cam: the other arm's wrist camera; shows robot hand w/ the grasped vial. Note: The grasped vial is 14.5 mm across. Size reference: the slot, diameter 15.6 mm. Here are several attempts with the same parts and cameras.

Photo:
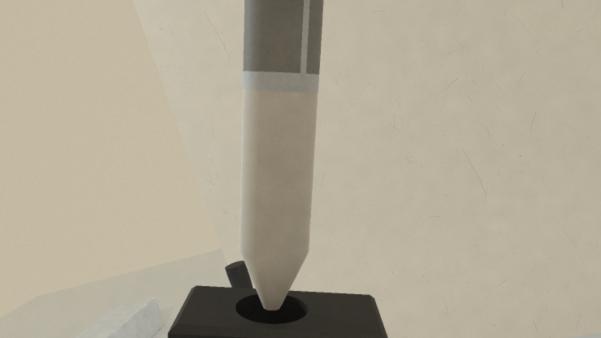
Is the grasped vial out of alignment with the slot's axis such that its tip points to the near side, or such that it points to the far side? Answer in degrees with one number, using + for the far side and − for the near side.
0
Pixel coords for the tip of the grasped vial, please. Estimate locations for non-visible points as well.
(271, 306)
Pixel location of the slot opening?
(271, 307)

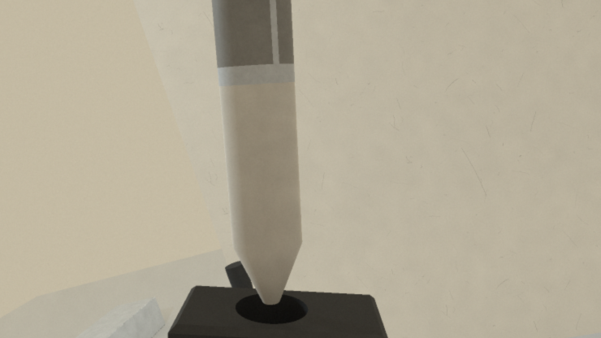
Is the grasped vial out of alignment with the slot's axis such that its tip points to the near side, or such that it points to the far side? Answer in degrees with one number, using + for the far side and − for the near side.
0
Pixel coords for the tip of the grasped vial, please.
(271, 301)
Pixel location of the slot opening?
(271, 307)

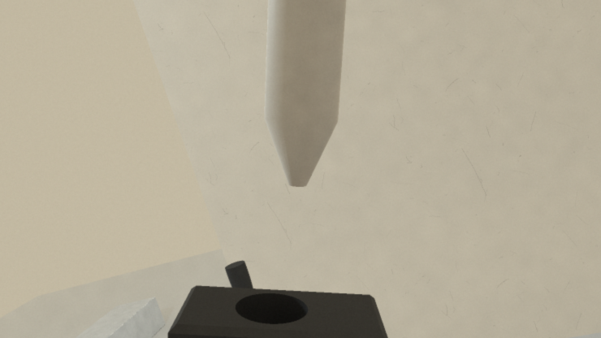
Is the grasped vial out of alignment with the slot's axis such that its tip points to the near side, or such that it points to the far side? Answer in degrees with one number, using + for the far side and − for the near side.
0
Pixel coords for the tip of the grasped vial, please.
(297, 185)
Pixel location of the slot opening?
(271, 307)

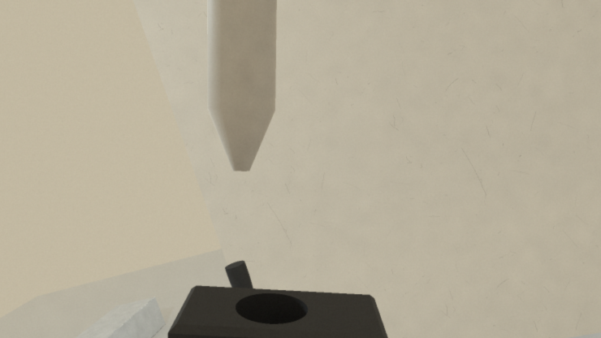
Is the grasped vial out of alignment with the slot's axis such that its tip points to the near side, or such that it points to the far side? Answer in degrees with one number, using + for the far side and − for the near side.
-8
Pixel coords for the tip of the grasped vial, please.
(241, 170)
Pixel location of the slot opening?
(271, 307)

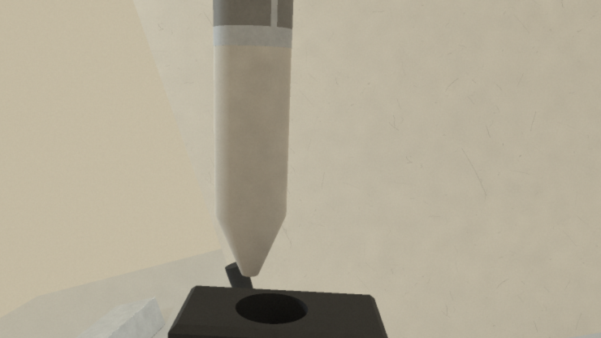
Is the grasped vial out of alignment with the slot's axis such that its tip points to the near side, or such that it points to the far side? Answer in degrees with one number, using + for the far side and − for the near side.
1
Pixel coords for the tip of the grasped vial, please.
(250, 273)
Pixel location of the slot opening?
(271, 307)

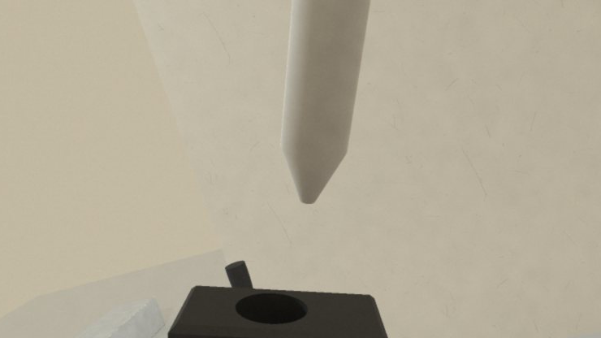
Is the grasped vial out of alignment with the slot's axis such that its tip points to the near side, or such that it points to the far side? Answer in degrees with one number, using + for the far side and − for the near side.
16
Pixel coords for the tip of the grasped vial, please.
(307, 200)
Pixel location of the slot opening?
(271, 307)
